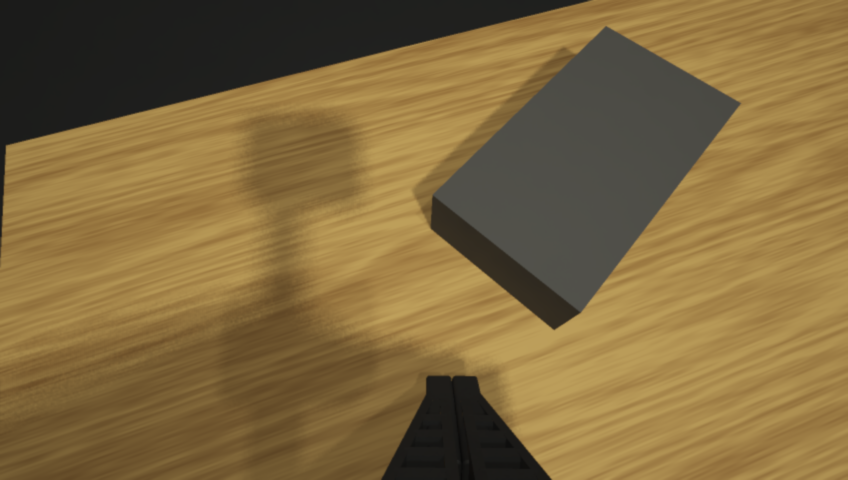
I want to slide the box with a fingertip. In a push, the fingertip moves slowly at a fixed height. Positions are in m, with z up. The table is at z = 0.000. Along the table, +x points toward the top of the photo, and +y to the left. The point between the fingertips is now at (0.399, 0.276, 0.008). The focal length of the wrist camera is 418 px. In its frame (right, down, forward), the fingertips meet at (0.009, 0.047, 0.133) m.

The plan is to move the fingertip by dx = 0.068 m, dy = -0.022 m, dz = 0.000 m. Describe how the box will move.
It slides, and turns clockwise by about 15° (seen from above).
